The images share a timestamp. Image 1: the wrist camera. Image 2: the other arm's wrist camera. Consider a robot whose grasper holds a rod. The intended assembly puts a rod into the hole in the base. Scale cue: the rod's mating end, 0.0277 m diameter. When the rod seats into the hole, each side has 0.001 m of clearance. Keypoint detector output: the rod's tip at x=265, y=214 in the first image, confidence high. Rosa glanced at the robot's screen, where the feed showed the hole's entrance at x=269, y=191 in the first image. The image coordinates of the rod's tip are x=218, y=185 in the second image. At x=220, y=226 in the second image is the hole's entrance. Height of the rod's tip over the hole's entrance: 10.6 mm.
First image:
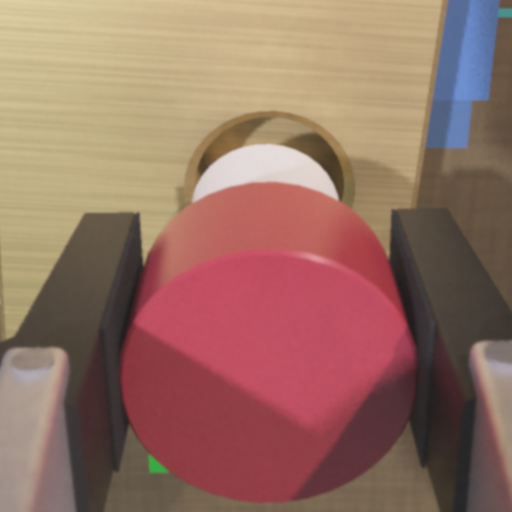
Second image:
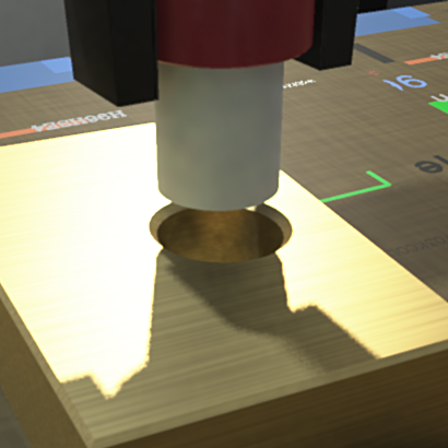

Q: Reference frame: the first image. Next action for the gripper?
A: Tilt the rod's rear end 3° farther from the camera, pivoting on its leading end. Shift the rod 0.1 cm right. Then push it straight in.
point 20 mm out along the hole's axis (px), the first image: x=271, y=239
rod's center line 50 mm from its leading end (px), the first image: x=268, y=362
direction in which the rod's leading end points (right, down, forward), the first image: [-0.01, -0.38, 0.92]
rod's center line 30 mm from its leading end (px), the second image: x=218, y=52
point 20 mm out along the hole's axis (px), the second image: x=223, y=145
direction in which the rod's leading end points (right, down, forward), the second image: [0.00, 0.86, 0.51]
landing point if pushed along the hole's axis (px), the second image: x=216, y=227
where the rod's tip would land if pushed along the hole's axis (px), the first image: x=264, y=190
